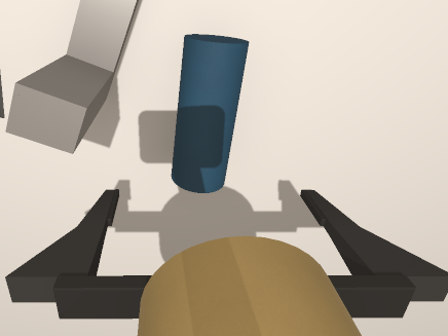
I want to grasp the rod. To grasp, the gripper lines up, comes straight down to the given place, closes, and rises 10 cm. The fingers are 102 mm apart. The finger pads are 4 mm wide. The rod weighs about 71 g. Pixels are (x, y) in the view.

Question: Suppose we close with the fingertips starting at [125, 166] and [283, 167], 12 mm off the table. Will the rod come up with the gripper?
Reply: Yes.
